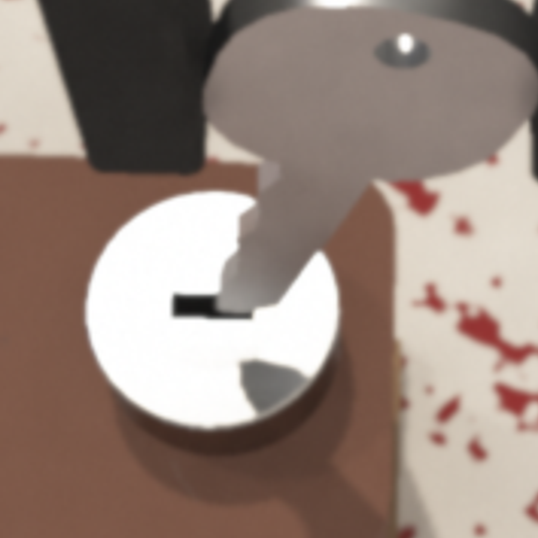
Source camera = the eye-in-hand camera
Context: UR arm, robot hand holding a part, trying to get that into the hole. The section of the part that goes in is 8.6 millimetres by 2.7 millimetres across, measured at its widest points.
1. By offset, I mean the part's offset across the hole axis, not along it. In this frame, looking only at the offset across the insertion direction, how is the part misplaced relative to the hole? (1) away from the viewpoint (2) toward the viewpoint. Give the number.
2
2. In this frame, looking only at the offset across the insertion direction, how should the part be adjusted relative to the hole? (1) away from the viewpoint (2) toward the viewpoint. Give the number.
1
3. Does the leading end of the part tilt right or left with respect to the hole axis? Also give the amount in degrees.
17° left
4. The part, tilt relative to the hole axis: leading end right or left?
Left
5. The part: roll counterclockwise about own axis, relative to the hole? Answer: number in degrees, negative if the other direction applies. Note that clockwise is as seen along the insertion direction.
0
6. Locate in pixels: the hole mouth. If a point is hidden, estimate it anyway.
(212, 307)
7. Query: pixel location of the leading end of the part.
(230, 299)
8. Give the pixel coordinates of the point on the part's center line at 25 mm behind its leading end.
(297, 194)
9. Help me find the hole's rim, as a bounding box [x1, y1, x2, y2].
[168, 290, 256, 323]
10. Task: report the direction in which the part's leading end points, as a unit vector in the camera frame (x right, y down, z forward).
[-0.35, 0.22, 0.91]
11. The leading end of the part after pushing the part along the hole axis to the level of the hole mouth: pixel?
(237, 329)
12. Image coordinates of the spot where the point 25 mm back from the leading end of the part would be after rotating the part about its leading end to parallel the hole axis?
(206, 187)
